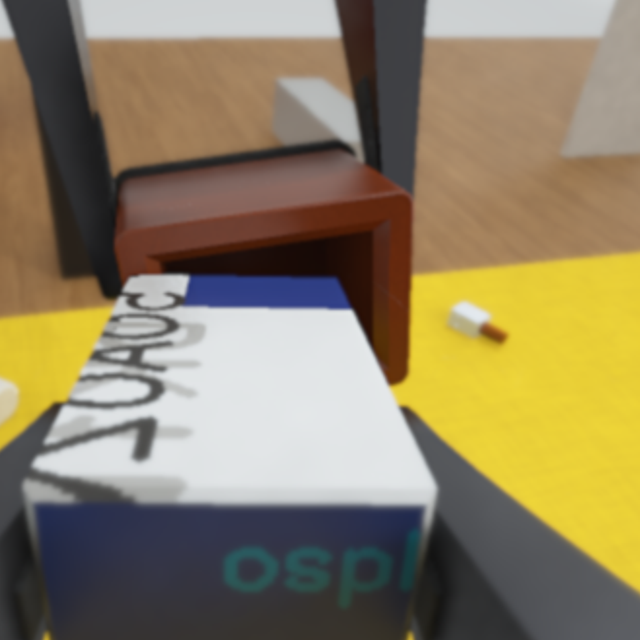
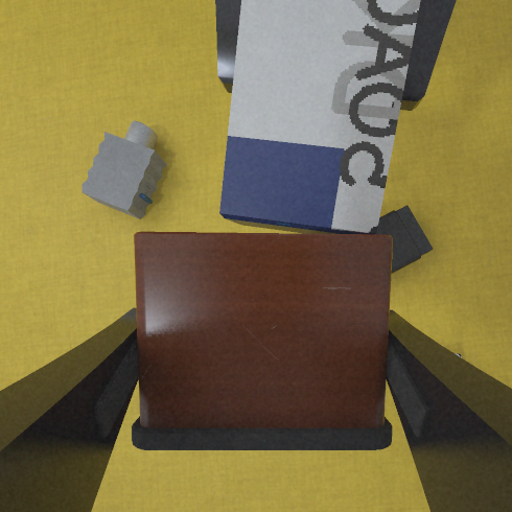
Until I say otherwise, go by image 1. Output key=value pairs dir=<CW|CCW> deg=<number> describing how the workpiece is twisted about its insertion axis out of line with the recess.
dir=CW deg=8
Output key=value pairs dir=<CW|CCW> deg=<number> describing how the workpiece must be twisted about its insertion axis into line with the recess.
dir=CCW deg=8
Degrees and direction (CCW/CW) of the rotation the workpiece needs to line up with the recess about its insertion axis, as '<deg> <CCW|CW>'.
8 CCW
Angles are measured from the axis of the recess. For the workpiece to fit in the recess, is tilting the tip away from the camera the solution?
No
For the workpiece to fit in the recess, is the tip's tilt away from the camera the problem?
Yes
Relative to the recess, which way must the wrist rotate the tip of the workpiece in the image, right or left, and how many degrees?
Left, 6 degrees
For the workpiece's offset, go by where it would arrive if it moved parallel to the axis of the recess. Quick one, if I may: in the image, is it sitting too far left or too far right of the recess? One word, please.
left
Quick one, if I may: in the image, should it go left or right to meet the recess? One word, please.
right
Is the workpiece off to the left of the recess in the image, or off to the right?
It's off to the left.
